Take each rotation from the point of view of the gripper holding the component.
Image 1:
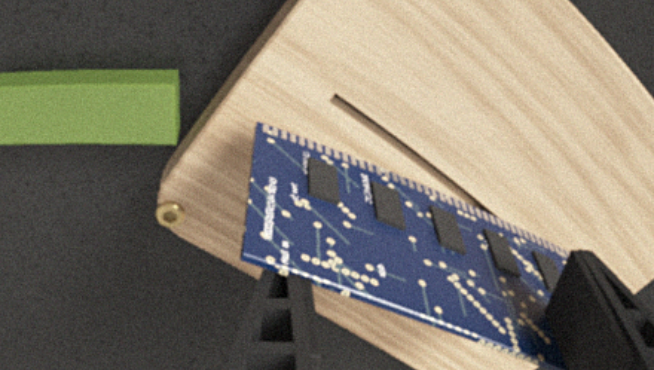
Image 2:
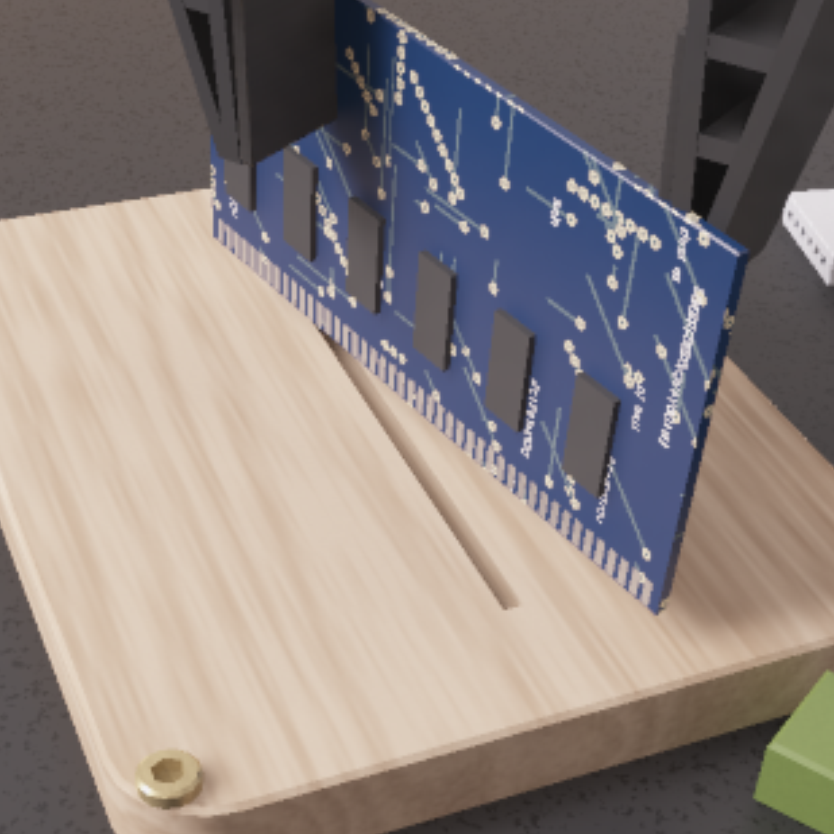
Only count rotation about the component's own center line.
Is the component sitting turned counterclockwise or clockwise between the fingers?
clockwise
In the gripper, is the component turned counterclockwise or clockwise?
clockwise
